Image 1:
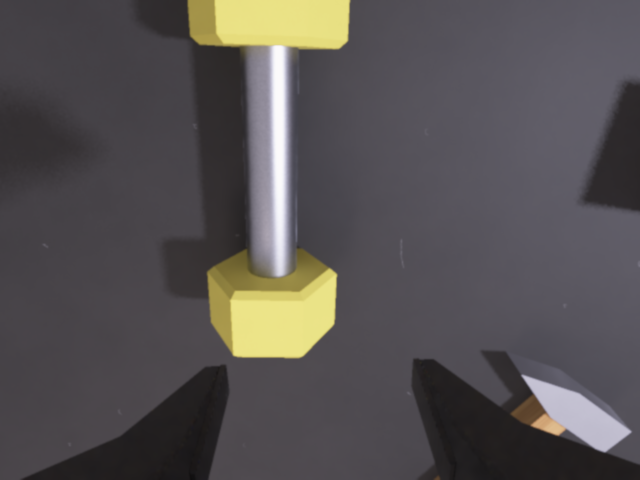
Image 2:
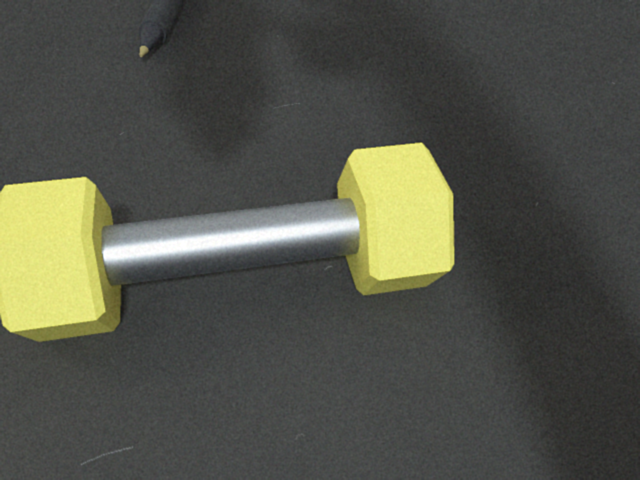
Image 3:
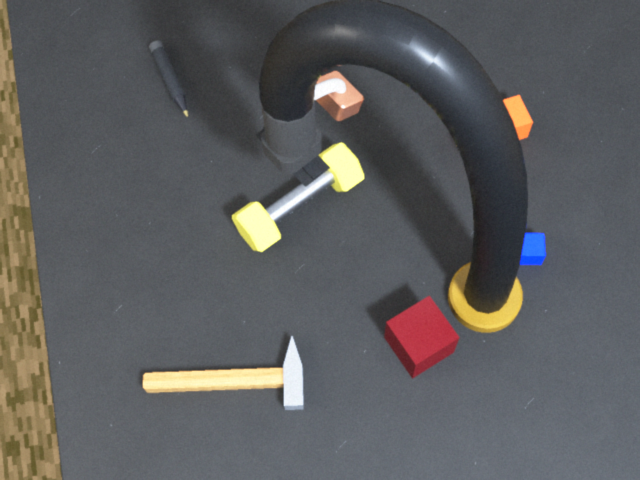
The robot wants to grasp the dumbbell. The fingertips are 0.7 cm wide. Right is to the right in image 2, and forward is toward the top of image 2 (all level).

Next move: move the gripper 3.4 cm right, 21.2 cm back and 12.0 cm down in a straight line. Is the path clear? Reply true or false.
false
